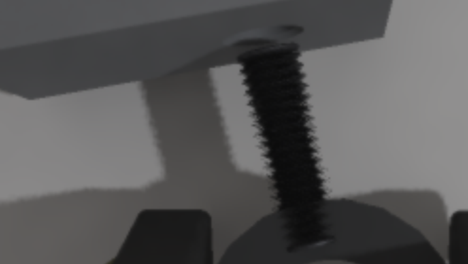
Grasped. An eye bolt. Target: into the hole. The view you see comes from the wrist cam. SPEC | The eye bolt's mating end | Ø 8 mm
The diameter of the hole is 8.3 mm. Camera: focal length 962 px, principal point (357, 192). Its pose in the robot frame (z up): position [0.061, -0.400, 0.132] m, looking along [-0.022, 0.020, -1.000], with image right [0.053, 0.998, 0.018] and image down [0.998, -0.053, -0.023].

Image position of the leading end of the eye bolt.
(267, 50)
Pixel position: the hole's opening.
(263, 36)
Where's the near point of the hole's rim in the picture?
(262, 29)
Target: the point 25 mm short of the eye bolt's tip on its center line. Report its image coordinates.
(314, 254)
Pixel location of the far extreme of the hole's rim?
(264, 42)
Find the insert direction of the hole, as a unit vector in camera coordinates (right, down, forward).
[-0.18, -0.98, 0.02]
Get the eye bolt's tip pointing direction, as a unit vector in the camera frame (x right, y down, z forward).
[-0.22, -0.97, -0.04]
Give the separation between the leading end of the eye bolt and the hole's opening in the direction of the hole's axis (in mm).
1 mm
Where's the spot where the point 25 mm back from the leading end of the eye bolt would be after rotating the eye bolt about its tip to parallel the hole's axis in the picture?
(304, 257)
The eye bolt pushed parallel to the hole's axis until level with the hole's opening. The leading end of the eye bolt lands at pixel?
(265, 38)
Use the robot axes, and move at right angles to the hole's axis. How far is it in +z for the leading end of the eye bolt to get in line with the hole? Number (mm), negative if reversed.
2
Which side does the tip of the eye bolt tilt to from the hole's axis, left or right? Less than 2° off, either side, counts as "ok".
left
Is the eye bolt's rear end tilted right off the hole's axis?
yes
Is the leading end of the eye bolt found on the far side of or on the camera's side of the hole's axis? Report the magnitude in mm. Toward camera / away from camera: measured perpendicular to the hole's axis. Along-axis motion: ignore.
far side, 2 mm
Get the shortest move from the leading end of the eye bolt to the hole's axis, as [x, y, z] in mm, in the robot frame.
[0.0, -0.1, 1.5]
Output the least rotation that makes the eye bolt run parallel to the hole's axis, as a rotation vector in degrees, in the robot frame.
[0, -3, -3]
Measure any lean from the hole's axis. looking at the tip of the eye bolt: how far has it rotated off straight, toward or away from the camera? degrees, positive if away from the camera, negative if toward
-3°
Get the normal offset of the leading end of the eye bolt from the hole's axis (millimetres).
2 mm
